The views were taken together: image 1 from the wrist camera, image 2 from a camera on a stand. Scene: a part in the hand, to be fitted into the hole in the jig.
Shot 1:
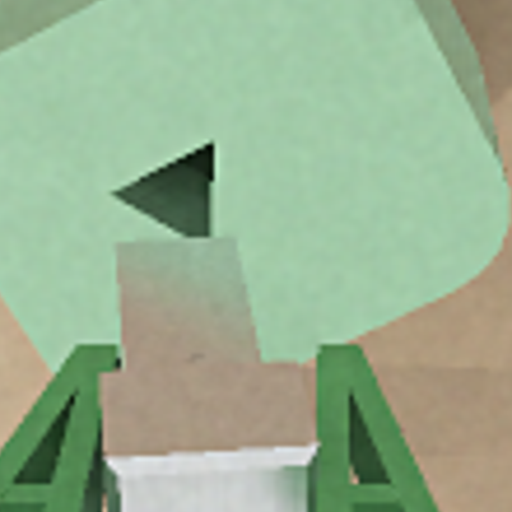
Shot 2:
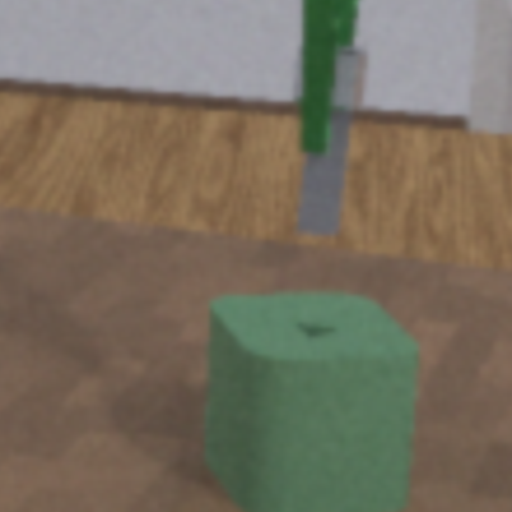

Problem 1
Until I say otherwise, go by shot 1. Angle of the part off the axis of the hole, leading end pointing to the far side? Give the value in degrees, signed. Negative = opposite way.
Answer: 0
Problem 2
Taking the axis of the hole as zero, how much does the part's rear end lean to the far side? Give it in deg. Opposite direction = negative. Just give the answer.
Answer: 0
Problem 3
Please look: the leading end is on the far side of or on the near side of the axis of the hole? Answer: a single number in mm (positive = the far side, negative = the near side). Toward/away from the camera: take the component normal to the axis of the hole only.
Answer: -2.8
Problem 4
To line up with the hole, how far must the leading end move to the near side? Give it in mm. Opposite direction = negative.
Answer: -2.8
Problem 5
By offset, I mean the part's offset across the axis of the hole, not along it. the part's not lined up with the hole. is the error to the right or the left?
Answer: to the right
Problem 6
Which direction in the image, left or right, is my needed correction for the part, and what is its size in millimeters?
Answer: Left, 1.3 mm
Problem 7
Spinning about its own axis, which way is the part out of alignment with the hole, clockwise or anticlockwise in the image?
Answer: It's out clockwise.
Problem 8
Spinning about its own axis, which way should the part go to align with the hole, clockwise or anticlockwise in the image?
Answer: It should go anticlockwise.
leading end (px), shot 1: (176, 270)
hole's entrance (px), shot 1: (178, 196)
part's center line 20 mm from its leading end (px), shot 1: (190, 368)
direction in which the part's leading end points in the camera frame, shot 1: [-0.13, -0.45, 0.88]
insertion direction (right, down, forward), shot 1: [0.01, -0.42, 0.91]
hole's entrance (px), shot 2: (315, 330)
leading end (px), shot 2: (312, 232)
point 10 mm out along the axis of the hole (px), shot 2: (317, 294)
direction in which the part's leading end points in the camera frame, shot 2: [-0.14, 0.94, 0.31]
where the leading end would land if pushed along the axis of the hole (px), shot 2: (307, 327)
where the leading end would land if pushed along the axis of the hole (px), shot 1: (195, 175)
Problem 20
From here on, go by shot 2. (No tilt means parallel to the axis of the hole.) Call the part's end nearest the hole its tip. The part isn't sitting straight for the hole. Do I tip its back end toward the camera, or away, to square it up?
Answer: Toward
